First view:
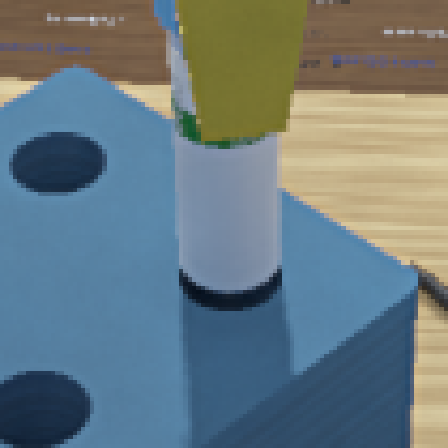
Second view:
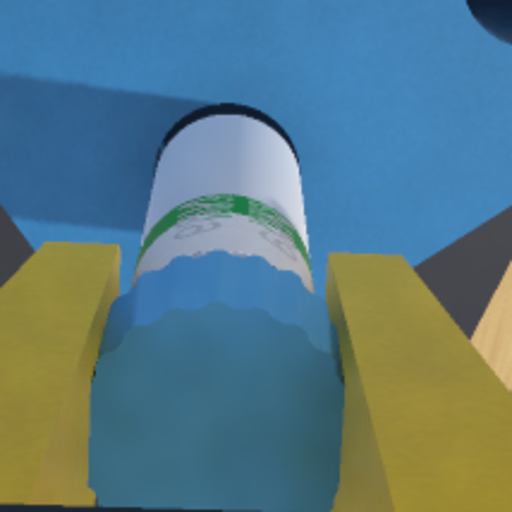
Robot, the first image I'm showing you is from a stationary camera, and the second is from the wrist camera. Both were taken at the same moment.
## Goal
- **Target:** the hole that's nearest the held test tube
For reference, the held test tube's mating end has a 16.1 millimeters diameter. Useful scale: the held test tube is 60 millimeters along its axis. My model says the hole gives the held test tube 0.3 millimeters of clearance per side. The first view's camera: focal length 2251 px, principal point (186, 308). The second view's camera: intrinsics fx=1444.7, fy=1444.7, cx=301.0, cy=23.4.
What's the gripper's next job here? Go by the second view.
It's lined up and straight, so guide it straight in.
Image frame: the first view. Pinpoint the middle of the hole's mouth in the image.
(230, 276)
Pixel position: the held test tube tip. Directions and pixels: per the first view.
(230, 261)
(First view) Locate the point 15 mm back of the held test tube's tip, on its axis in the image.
(228, 189)
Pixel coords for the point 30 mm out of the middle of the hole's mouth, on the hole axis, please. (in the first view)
(226, 128)
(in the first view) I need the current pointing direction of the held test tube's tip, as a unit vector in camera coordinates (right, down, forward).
[0.03, 0.73, 0.68]
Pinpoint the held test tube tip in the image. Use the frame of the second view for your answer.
(227, 181)
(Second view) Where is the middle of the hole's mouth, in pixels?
(227, 174)
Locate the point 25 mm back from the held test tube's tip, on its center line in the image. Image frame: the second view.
(224, 260)
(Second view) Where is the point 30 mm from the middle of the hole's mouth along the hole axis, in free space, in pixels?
(222, 268)
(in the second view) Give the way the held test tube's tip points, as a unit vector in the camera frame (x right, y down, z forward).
[-0.04, -0.19, 0.98]
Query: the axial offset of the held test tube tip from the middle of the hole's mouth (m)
0.0030
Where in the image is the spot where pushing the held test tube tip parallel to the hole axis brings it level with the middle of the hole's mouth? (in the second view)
(228, 174)
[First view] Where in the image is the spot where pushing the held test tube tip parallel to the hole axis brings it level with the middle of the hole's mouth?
(230, 275)
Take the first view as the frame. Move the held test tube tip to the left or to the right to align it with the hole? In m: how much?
0.0000 m
